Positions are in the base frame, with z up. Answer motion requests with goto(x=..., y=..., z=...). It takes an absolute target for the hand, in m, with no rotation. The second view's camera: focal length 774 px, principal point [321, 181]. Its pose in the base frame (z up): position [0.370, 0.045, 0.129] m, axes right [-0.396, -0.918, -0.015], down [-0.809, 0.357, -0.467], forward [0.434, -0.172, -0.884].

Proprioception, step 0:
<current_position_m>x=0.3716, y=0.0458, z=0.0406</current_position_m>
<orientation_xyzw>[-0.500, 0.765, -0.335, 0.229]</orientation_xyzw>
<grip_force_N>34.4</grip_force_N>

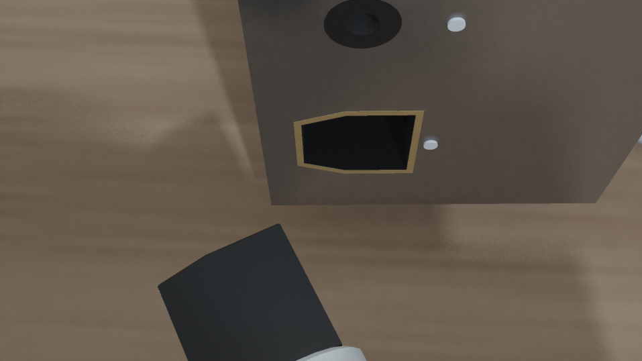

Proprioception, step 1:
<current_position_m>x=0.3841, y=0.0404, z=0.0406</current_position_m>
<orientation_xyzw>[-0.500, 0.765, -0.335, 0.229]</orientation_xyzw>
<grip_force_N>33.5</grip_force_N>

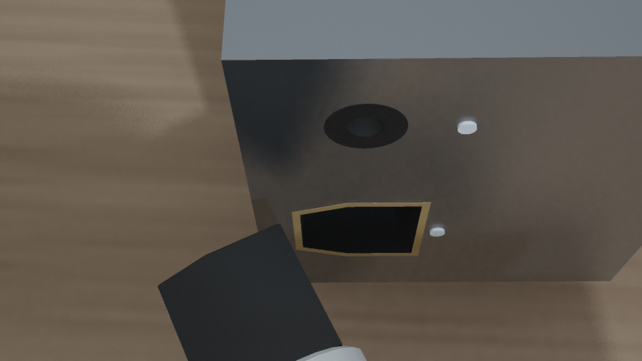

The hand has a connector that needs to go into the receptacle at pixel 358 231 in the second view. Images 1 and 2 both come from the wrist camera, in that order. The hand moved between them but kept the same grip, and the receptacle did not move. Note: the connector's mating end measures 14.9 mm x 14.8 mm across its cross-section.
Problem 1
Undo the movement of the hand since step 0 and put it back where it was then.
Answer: goto(x=0.3716, y=0.0458, z=0.0406)
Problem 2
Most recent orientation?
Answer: [-0.500, 0.765, -0.335, 0.229]
